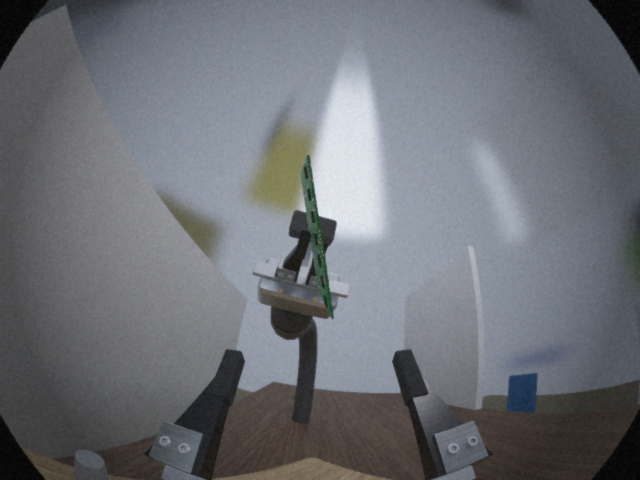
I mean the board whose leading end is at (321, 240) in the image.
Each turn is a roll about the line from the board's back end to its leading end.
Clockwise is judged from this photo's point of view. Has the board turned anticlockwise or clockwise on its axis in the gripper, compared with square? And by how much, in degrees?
24° anticlockwise

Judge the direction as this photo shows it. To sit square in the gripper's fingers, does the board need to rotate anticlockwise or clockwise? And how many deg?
24° clockwise

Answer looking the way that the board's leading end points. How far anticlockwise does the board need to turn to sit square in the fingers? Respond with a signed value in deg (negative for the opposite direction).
+24

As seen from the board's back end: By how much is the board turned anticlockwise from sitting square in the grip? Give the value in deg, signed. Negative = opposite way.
-24
